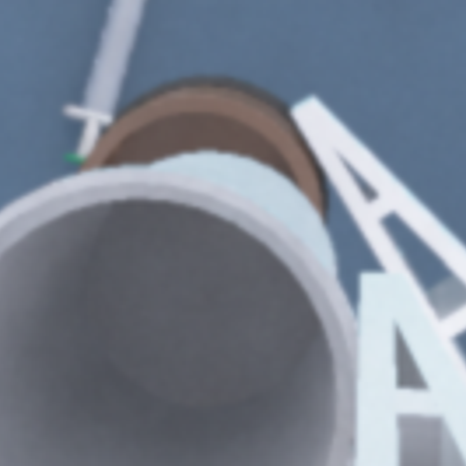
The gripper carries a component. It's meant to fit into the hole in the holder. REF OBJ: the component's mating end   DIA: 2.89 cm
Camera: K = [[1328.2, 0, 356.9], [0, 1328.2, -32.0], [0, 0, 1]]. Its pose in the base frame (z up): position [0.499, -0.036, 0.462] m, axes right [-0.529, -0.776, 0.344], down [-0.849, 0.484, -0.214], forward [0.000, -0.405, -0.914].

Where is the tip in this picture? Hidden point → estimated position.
[207, 282]
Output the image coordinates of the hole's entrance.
[195, 221]
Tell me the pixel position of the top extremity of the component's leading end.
[208, 152]
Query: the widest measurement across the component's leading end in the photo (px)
260 px
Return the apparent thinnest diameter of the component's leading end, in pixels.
256 px
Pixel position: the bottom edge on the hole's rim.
[194, 332]
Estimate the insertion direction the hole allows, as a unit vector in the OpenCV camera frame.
[-0.04, 0.03, 1.00]
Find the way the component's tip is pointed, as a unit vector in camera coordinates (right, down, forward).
[0.01, 0.03, 1.00]
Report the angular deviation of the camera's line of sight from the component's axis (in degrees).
13.2 degrees
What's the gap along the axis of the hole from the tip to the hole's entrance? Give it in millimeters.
Can't tell exactly when looking along the axis: roughly 30 to 51 mm. A side view would settle it.
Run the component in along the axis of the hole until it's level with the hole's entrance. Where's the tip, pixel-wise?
[229, 215]
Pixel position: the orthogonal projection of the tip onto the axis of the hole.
[162, 291]
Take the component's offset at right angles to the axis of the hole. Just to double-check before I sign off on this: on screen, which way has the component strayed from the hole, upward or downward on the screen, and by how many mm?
Upward, 1 mm
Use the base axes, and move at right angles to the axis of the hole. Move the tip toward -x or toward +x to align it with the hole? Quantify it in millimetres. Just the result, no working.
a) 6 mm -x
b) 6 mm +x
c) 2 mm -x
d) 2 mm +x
d
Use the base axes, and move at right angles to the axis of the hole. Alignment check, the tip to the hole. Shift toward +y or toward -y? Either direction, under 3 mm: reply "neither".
+y
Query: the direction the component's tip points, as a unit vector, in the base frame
[-0.03, -0.39, -0.92]
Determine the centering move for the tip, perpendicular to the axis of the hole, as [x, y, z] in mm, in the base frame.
[1.9, 4.4, -1.7]
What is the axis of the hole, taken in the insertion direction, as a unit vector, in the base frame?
[0.00, -0.36, -0.93]
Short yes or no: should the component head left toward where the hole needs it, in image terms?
Yes
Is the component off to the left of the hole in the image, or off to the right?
It's off to the right.
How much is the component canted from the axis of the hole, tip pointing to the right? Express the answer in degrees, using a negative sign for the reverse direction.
3.0
